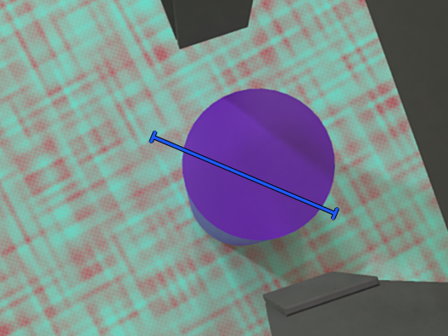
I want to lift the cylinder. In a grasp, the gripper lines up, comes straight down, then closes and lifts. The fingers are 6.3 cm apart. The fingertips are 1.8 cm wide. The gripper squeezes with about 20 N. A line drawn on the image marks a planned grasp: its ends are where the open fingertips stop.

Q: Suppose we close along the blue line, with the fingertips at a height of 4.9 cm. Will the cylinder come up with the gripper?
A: Yes.
